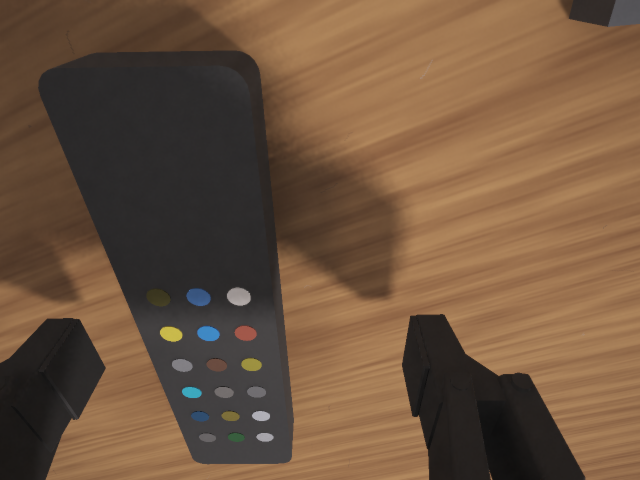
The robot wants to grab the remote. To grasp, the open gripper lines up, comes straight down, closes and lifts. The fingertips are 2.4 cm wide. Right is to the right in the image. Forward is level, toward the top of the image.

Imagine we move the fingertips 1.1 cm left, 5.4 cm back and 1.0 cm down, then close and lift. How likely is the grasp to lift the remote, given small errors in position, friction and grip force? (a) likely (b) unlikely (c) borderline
a

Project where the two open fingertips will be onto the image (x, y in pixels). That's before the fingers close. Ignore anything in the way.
(121, 408) and (357, 406)

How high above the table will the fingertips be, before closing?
1.0 cm
